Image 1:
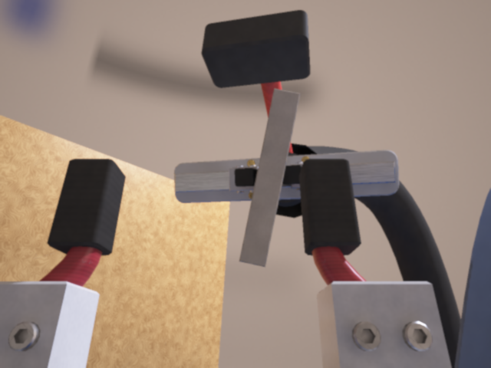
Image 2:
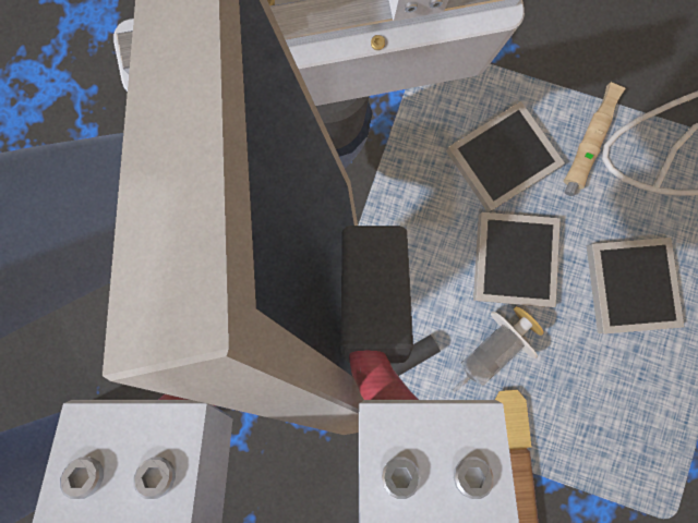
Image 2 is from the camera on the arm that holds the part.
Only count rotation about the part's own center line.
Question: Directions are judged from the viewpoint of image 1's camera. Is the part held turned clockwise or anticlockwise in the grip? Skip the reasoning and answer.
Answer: clockwise

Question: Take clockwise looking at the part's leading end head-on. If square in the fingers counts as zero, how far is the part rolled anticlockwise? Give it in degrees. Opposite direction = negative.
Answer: -14

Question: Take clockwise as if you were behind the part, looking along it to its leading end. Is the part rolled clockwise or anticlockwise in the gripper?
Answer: anticlockwise

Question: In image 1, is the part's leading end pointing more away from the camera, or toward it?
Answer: toward

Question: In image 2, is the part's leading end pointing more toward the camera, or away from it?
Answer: away
